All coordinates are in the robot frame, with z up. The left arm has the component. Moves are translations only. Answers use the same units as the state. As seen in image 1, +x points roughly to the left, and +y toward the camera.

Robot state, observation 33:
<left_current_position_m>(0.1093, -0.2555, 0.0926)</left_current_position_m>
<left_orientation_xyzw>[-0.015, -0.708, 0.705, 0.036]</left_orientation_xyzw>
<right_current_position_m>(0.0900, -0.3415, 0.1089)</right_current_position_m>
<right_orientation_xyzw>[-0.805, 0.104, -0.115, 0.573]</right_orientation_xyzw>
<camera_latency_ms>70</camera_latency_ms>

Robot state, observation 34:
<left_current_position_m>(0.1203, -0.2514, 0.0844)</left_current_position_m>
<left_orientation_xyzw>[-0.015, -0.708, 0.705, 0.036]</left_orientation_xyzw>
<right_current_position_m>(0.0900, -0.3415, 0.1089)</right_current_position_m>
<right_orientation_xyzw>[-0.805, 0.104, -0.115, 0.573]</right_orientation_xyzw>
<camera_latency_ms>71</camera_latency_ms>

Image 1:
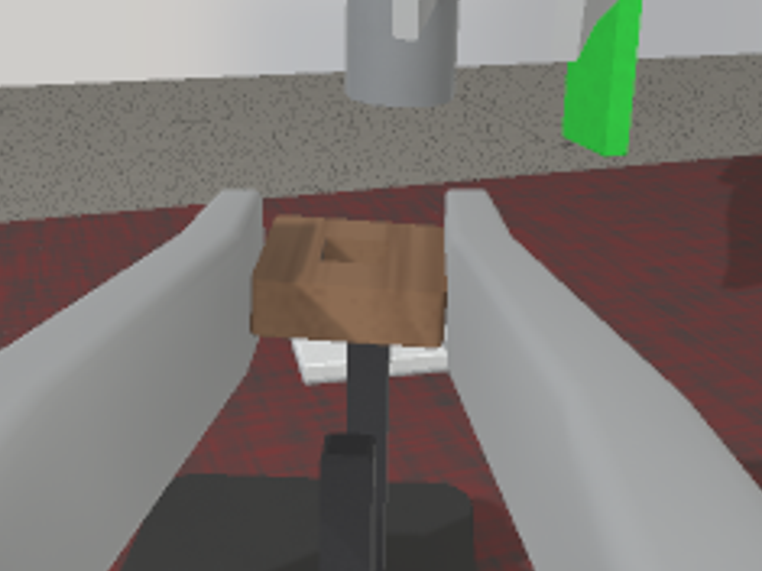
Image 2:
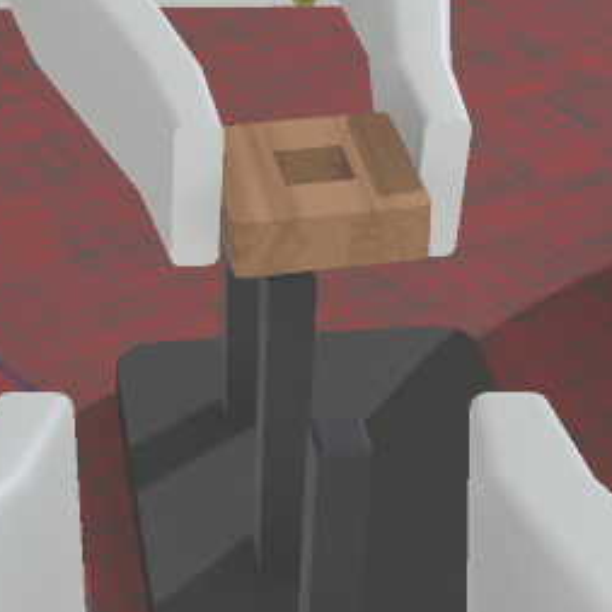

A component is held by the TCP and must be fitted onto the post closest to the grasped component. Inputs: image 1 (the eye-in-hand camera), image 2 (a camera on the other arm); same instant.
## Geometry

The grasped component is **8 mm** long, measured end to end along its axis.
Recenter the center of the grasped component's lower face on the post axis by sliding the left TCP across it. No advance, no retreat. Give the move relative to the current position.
(0.0005, 0.0130, 0.0000)
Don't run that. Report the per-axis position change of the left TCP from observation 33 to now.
(0.0110, 0.0041, -0.0082)
